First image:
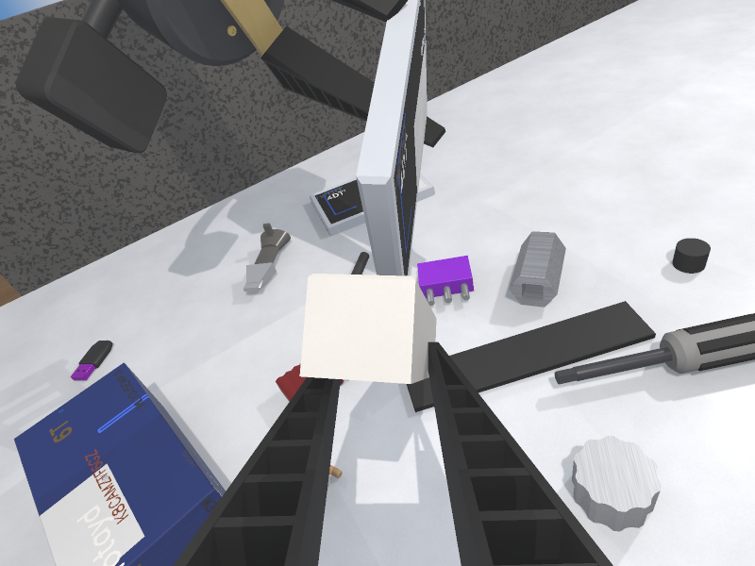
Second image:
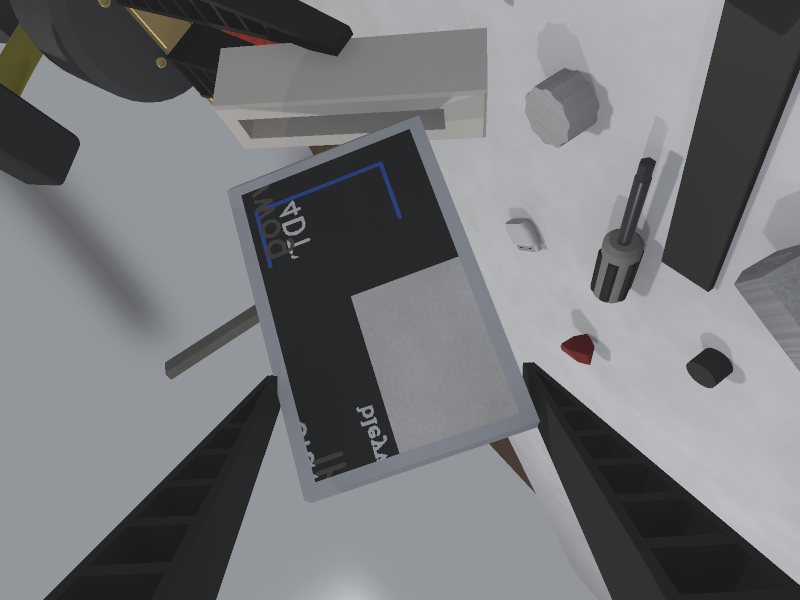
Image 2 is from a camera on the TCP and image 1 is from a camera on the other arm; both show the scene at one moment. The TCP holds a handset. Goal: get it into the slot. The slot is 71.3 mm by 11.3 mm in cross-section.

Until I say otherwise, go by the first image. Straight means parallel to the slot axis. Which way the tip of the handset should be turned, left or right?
It should be turned to the right.
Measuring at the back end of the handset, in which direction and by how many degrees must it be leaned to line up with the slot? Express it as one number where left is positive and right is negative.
+4°
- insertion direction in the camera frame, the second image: [0.04, -0.96, 0.26]
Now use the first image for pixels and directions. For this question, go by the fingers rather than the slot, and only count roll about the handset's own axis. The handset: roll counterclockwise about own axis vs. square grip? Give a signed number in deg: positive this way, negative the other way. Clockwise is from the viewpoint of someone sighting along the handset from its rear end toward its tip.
9
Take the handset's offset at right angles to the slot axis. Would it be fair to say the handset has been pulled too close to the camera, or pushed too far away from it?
pulled
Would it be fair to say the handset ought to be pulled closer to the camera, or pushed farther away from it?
pushed
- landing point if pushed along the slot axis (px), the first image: (382, 296)
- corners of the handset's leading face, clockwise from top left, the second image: (231, 187), (414, 115), (416, 125), (240, 195)
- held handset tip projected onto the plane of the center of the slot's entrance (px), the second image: (327, 124)
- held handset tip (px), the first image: (384, 255)
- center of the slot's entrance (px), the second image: (341, 124)
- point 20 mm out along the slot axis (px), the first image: (390, 237)
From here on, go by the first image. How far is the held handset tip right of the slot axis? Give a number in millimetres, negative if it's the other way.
-1.5
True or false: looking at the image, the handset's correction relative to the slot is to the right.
True
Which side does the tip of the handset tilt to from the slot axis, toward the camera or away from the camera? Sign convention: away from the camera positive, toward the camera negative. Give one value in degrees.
-20
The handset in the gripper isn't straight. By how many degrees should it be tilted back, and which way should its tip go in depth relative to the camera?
20°, tip away from the camera
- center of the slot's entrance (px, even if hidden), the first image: (387, 298)
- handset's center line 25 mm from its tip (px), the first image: (394, 193)
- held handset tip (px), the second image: (324, 156)
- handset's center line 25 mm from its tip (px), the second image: (344, 220)
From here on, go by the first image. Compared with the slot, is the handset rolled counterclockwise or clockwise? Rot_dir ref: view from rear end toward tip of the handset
counterclockwise
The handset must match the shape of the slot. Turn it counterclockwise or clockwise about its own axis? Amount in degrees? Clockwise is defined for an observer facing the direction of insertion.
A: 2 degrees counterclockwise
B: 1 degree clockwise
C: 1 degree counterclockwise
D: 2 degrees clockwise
D
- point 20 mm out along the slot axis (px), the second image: (337, 176)
